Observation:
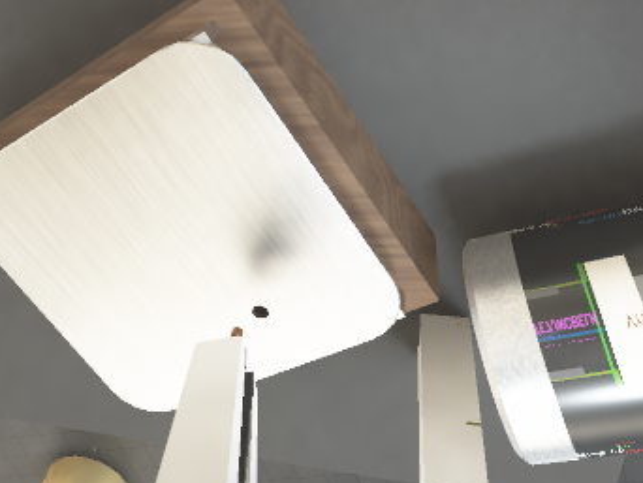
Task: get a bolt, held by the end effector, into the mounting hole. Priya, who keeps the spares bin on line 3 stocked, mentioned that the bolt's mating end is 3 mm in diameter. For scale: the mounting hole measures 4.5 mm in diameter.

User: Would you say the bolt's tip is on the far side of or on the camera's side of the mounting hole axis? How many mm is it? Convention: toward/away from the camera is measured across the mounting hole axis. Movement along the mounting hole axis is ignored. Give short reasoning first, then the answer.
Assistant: Tip at (238, 331), mounting hole at (260, 312)
Gap along the axis ≈ 9.8 mm
Pushed straight in, it lands at (246, 304)
Its miss has a component of 3.0 px towards the camera
Scale that way ≈ 2.87 px/mm
Offset = 3.0 / 2.87 = 1.0 mm
Answer: camera's side, 1.0 mm
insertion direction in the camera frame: [0.19, -0.42, 0.89]
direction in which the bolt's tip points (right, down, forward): [0.21, -0.39, 0.90]
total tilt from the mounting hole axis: 2 degrees
